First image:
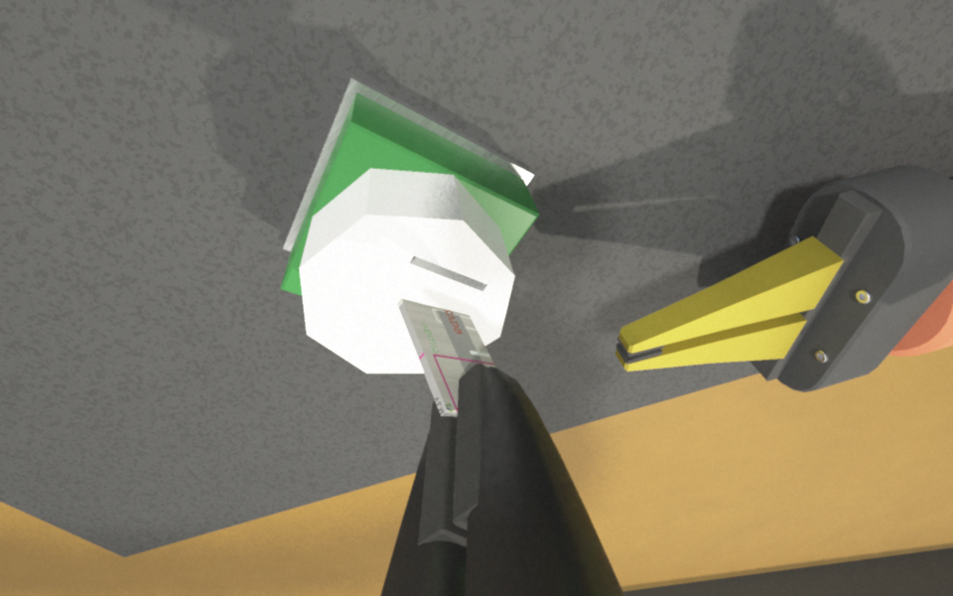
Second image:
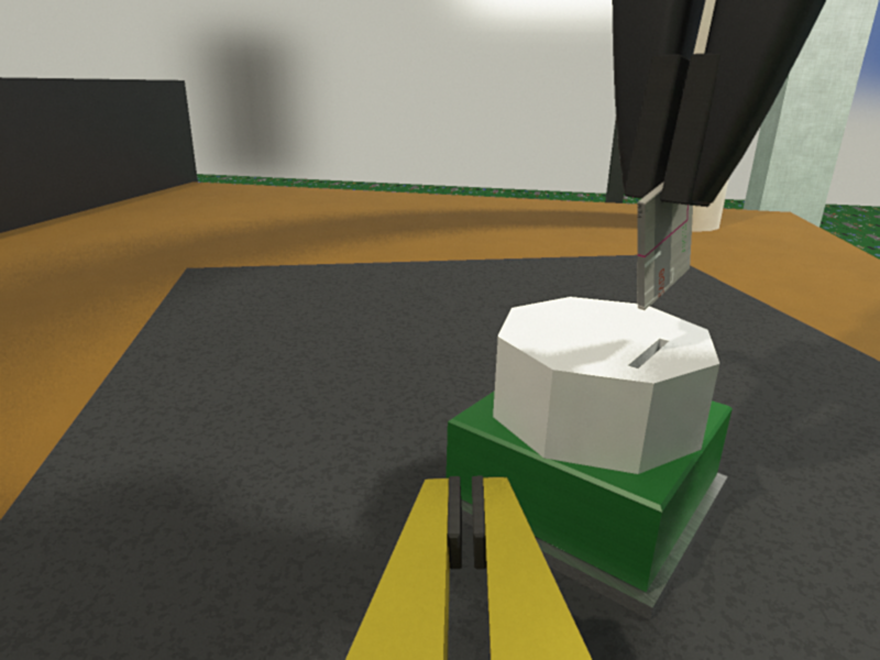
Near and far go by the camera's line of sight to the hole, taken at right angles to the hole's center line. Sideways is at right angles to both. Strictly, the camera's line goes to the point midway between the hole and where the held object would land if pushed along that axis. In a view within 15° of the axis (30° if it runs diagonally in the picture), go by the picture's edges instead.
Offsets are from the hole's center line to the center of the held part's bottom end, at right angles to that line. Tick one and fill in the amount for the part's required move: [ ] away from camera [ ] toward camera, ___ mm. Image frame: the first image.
Away from camera, 3 mm
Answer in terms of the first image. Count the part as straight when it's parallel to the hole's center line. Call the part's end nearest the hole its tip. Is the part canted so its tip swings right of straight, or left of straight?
Left
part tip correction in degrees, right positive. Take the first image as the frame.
15
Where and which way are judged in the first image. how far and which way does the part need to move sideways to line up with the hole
5 mm right
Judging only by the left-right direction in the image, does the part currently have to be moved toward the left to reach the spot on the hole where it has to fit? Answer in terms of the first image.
No
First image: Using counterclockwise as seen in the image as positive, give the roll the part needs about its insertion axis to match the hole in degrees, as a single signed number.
9
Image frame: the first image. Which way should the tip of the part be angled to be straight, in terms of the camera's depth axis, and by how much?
Away from the camera, 12°
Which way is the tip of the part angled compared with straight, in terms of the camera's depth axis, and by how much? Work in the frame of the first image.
Toward the camera, 12°
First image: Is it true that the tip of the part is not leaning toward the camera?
No
